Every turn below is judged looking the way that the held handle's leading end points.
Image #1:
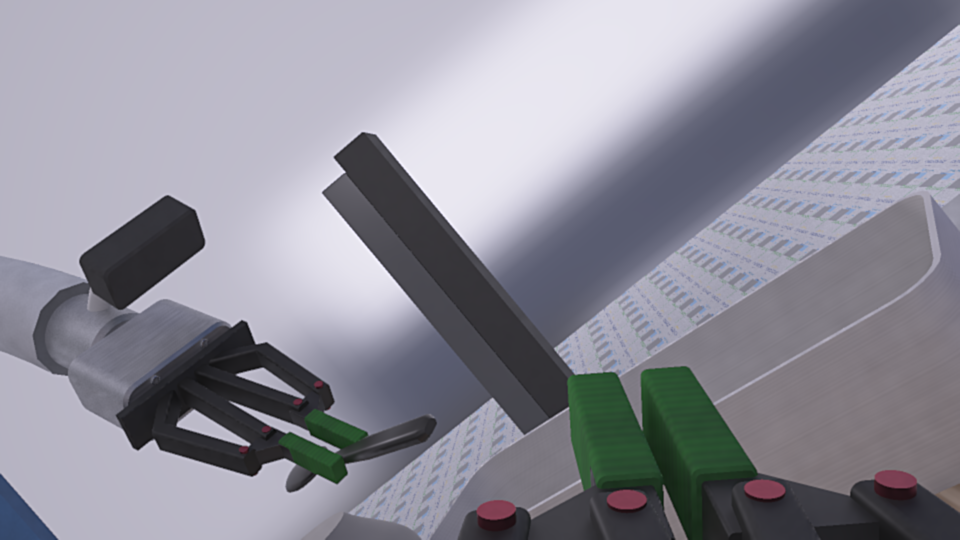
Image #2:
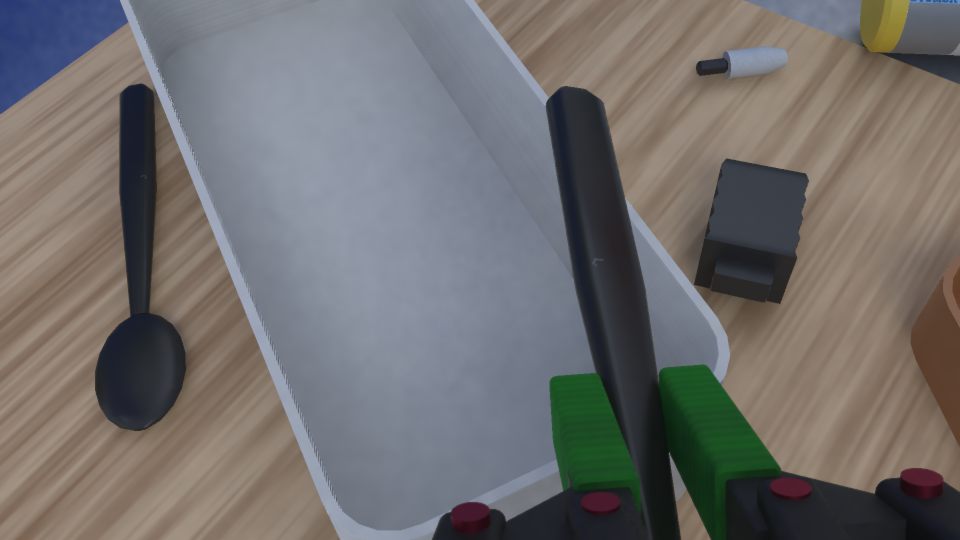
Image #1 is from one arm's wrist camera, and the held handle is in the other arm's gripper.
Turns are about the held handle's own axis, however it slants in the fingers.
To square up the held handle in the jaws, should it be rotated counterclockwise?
Yes

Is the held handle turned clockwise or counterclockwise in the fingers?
Clockwise

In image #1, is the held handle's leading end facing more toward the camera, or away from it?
Toward
